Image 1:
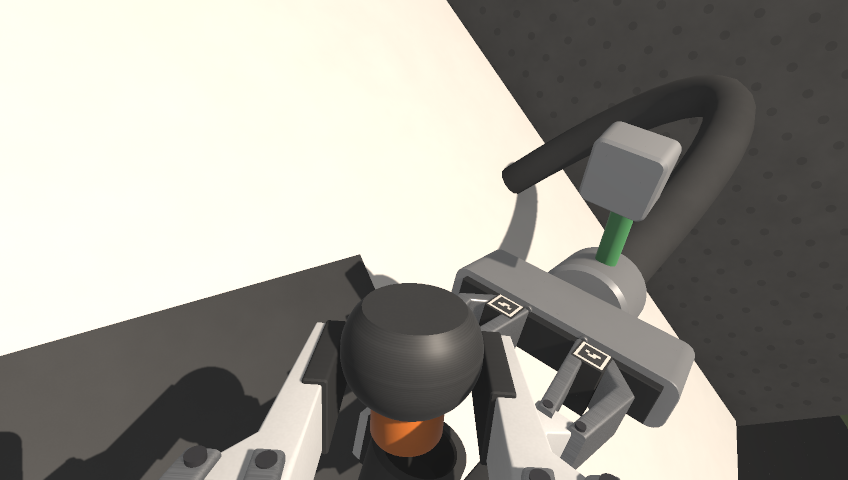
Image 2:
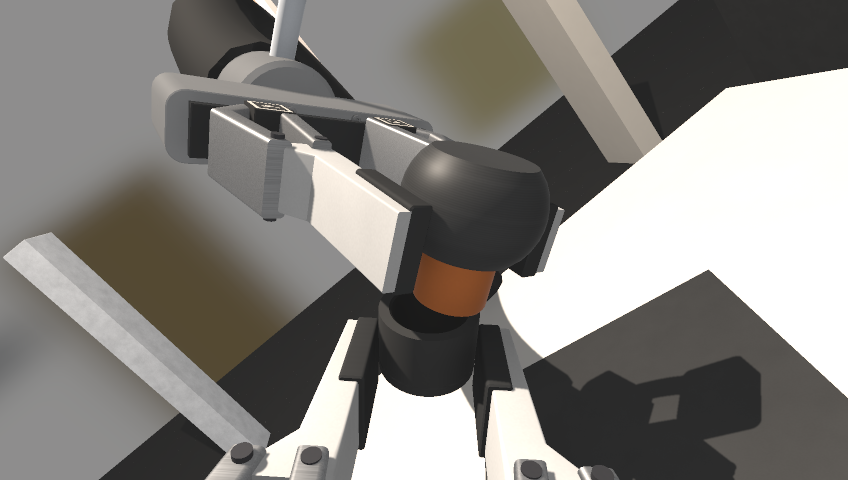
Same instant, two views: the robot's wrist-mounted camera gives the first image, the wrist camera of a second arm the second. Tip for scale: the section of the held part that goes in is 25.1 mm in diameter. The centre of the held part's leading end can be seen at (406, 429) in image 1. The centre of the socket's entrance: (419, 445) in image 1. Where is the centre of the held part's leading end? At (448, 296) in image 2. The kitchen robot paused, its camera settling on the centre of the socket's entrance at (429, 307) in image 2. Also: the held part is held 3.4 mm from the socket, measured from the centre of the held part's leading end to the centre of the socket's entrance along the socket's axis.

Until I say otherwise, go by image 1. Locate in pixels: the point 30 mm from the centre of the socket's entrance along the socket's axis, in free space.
(444, 376)
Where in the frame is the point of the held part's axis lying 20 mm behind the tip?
(409, 382)
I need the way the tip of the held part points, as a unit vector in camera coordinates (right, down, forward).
[-0.07, 0.93, 0.35]
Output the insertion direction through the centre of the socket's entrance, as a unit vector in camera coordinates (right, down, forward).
[-0.27, 0.90, 0.34]
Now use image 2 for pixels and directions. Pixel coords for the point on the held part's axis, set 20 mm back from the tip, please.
(462, 242)
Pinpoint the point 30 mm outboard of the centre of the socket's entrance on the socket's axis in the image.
(433, 226)
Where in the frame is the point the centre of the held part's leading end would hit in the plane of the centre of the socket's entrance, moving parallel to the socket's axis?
(447, 305)
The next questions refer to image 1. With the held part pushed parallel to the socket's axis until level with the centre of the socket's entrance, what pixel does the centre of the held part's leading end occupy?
(403, 436)
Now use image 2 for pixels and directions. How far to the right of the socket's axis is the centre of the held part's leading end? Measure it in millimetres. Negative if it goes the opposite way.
6.0
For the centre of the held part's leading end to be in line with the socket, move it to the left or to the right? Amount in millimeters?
left, 6.0 mm
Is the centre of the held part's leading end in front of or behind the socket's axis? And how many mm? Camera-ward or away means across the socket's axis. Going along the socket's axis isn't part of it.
behind, 1.9 mm
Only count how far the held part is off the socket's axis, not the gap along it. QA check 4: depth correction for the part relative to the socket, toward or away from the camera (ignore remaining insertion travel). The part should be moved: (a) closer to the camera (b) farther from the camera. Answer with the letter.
a
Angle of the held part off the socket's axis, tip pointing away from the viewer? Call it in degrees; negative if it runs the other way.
-7.0
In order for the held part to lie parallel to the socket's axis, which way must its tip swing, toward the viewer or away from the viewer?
away
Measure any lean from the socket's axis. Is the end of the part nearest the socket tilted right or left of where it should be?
left
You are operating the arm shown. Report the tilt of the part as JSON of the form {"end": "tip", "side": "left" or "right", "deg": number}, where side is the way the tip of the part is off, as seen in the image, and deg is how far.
{"end": "tip", "side": "left", "deg": 9.6}
